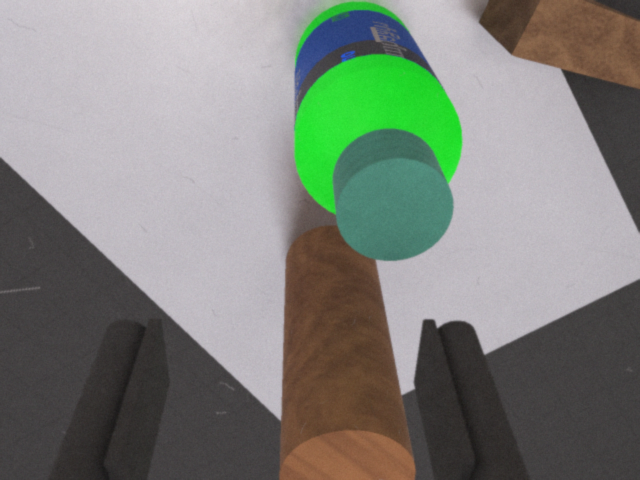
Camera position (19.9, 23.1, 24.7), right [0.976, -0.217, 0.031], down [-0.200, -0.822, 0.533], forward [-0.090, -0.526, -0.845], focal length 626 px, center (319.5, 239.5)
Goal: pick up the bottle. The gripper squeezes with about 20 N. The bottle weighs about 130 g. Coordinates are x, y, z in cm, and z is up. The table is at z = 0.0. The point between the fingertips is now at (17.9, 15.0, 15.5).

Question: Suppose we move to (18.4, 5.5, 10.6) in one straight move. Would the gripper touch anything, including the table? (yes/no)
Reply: yes
